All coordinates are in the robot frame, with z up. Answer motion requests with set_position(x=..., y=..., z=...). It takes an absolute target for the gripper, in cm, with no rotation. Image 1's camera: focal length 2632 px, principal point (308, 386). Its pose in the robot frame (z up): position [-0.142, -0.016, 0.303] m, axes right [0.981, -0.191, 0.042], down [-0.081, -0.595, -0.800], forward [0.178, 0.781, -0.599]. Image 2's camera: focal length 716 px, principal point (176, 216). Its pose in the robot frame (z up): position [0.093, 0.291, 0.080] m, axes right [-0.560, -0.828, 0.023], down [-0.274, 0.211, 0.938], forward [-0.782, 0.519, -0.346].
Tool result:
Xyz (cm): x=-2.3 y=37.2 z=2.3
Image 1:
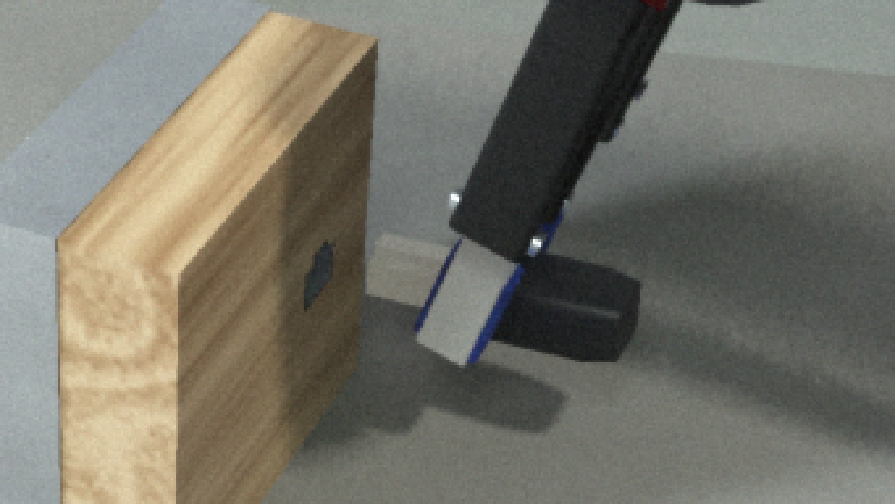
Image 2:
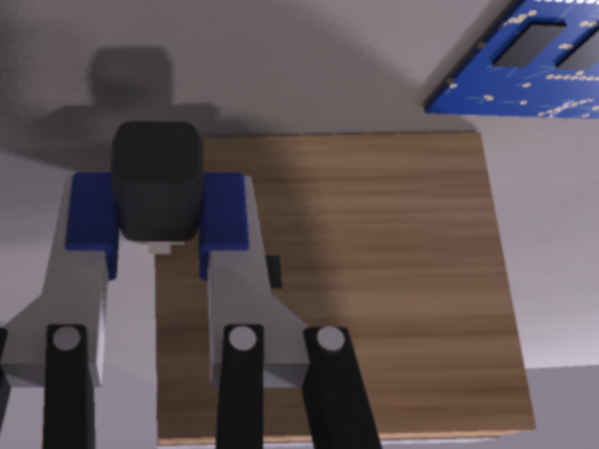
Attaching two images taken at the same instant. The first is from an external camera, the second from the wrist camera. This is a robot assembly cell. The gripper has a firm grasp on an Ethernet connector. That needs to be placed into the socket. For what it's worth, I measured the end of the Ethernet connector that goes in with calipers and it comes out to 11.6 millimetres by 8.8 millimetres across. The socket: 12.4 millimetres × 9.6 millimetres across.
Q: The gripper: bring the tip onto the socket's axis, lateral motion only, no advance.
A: set_position(x=-3.5, y=35.4, z=3.3)
